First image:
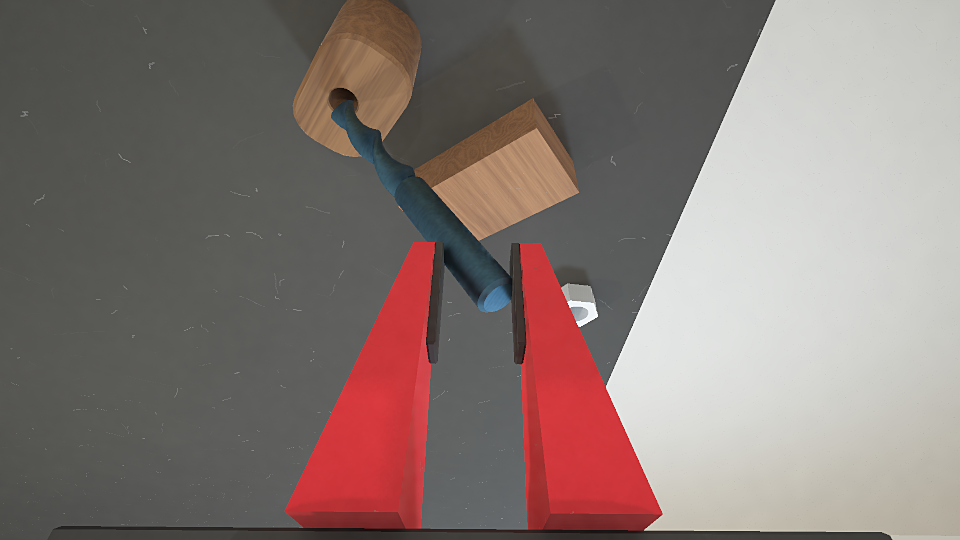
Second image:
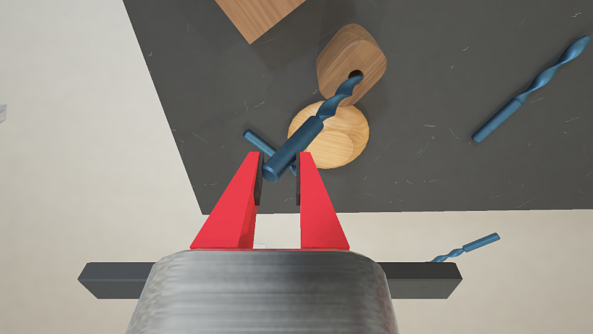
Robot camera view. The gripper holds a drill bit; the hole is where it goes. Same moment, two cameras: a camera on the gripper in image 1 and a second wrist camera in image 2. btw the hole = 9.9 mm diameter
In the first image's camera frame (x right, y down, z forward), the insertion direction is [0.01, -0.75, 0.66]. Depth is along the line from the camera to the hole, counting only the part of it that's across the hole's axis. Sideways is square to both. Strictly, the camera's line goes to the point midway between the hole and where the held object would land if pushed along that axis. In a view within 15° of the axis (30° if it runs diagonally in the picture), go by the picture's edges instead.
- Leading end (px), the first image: (342, 109)
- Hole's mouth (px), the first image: (343, 102)
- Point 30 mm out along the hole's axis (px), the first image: (321, 153)
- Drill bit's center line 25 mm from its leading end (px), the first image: (369, 142)
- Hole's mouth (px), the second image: (355, 77)
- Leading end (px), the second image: (356, 78)
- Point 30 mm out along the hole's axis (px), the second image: (364, 100)
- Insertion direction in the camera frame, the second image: [-0.01, -0.67, 0.75]
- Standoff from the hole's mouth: 3.5 mm
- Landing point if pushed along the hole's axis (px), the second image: (355, 76)
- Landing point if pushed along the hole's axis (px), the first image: (344, 104)
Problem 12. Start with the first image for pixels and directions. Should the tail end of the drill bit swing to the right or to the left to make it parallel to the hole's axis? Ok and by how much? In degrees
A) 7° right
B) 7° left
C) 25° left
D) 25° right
C
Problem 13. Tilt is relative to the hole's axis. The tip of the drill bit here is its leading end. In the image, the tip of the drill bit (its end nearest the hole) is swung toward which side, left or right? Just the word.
left
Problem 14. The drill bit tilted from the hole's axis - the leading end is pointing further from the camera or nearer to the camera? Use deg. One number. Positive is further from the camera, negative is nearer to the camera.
20
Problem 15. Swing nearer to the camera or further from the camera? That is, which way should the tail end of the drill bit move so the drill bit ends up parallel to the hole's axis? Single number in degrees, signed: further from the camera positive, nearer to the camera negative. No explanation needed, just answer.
20
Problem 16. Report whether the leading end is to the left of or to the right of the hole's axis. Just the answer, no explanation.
Right
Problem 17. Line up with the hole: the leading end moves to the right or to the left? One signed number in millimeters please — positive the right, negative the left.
-0.7
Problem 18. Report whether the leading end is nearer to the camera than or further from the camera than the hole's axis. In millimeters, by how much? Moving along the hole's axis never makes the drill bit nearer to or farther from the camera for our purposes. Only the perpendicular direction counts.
0.5 mm further
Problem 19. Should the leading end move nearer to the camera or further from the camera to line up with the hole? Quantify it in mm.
0.5 mm nearer
